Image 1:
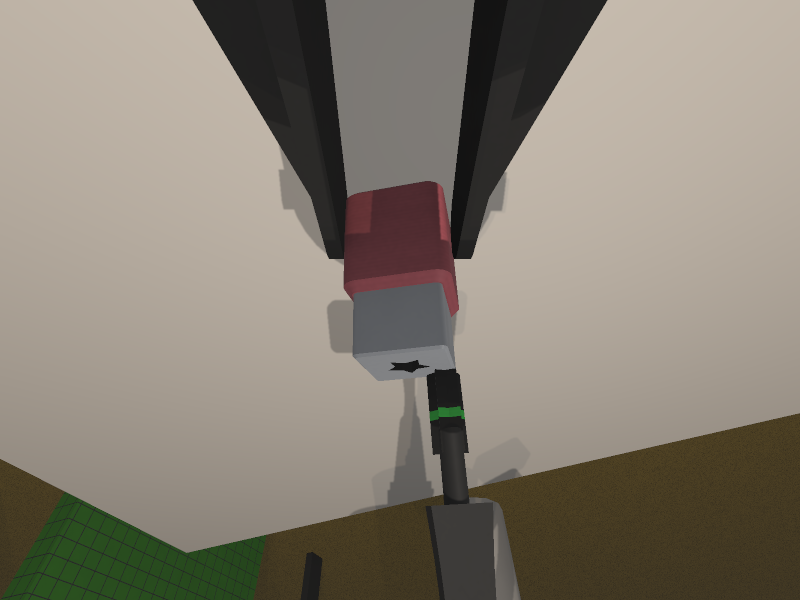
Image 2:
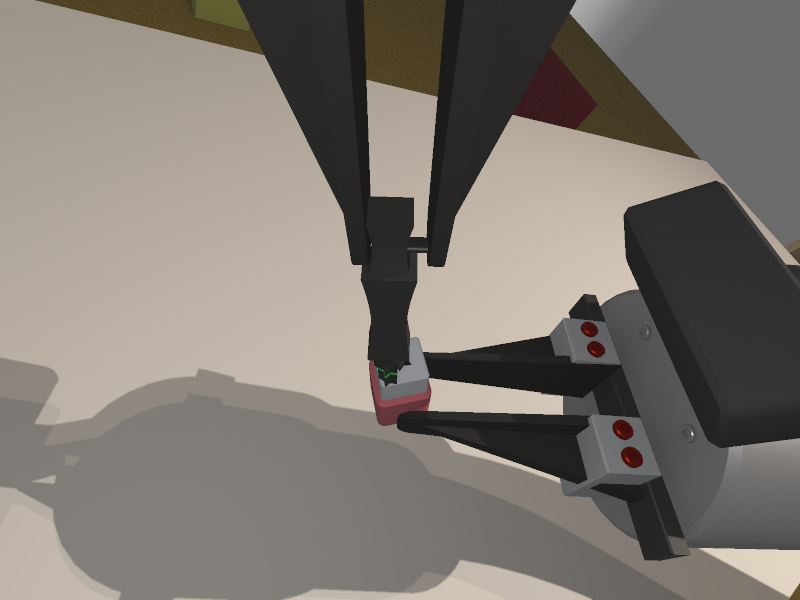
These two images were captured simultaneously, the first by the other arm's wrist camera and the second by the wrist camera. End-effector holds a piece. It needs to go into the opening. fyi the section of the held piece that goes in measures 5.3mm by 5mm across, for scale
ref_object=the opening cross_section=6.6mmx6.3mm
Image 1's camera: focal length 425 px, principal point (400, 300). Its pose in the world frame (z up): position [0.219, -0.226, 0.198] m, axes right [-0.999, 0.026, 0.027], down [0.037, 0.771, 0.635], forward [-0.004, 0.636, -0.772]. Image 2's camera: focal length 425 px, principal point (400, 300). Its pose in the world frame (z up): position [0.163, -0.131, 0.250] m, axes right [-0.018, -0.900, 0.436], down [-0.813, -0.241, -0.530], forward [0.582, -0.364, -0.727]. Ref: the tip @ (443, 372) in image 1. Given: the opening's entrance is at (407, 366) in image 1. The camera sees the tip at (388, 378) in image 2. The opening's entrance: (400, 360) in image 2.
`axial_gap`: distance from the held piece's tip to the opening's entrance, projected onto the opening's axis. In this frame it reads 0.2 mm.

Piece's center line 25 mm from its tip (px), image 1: (462, 560)
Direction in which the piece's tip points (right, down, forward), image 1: [-0.05, -0.90, 0.44]
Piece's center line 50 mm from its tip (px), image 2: (389, 257)
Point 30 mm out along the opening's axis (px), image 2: (403, 296)
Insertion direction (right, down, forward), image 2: [-0.02, 0.58, 0.81]
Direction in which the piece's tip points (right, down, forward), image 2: [-0.03, 0.57, 0.82]
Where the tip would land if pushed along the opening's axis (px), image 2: (388, 378)
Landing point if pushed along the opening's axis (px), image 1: (443, 371)
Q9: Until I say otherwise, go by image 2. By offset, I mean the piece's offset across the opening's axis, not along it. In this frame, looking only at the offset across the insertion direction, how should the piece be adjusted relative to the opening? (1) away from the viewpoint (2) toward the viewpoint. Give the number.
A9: 1
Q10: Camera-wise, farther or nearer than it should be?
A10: Nearer
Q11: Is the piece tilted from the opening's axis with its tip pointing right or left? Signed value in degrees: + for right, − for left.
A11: -0.3
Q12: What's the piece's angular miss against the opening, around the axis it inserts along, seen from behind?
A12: 13.4 degrees clockwise
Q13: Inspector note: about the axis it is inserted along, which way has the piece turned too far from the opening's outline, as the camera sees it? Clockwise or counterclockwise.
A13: clockwise
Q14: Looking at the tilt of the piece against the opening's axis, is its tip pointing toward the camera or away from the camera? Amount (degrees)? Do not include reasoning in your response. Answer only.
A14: Away, 1.0°
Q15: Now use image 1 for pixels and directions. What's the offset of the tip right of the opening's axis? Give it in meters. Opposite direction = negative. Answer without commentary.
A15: 0.0053
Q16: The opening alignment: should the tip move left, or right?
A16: Left
